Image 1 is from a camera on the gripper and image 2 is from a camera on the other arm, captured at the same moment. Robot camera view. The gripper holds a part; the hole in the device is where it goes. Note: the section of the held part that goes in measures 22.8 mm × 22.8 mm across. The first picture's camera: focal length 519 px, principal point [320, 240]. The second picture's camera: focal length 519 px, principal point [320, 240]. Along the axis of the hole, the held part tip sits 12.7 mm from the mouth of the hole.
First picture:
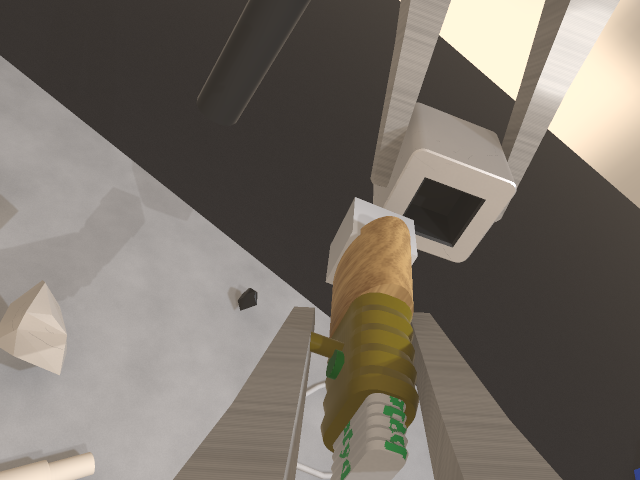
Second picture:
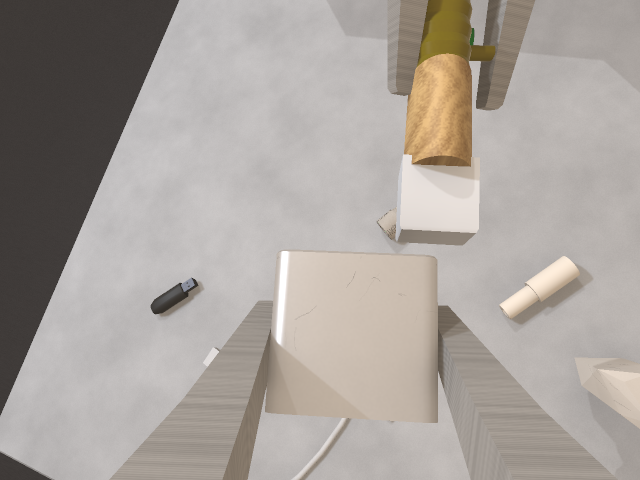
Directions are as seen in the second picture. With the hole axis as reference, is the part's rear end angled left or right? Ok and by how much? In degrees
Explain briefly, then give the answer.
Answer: Leading end at [433, 237]
50 mm back along its center line: [438, 89]
If it were straight, that would be at [433, 94]
The difference has a component of 4.2 px right
At about 3.06 px/mm, that's 4.2 / 3.06 = 1.4 mm
Its rear end leans asin(1.4 / 50) = 2° that way, so its leading end points left
Final answer: right, 2 degrees

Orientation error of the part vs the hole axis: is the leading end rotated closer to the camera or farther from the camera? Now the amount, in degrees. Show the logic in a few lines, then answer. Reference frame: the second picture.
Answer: Leading end at [433, 237]
50 mm back along its center line: [438, 89]
If it were straight, that would be at [433, 94]
The difference has a component of 5.3 px closer to the camera
At about 1.58 px/mm, that's 5.3 / 1.58 = 3.4 mm
Its rear end leans asin(3.4 / 50) = 4° that way, so its leading end points farther from the camera
Final answer: farther, 4 degrees

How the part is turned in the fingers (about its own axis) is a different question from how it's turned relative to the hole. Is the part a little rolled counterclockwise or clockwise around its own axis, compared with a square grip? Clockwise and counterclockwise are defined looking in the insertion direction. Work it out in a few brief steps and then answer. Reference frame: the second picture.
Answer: Across its leading end, its midline runs from [399, 236] to [469, 239]
Square in the fingers, that would run from [402, 233] to [464, 241]
So it's rolled about 21° clockwise
Final answer: clockwise

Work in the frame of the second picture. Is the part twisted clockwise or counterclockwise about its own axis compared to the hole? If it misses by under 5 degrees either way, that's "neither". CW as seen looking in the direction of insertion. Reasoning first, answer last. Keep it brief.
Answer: Across its leading end, its midline runs from [399, 236] to [469, 239]
Matched to the hole, that would run from [399, 235] to [468, 239]
So it's rolled about 1° clockwise
Final answer: neither

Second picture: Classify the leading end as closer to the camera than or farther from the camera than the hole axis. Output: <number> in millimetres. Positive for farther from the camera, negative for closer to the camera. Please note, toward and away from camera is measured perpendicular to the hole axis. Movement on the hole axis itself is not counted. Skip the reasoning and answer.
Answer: 11.2

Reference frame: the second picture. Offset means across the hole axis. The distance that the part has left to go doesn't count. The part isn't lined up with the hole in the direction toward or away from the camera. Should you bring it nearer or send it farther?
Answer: Nearer

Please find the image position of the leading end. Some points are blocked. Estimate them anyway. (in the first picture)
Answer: [371, 231]

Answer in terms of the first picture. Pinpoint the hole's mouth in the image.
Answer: [439, 214]

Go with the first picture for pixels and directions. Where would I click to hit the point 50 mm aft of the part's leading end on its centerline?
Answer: [369, 326]

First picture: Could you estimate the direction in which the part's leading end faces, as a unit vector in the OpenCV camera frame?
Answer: [0.09, -0.56, 0.82]

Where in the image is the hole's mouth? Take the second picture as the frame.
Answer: [355, 268]

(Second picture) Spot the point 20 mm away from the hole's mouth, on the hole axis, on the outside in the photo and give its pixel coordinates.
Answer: [358, 203]

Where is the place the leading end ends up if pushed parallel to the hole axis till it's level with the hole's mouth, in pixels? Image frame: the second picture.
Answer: [433, 277]

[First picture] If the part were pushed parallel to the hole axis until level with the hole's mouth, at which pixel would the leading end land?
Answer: [371, 211]

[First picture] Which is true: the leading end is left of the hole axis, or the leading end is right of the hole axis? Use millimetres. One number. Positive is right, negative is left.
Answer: -25.6
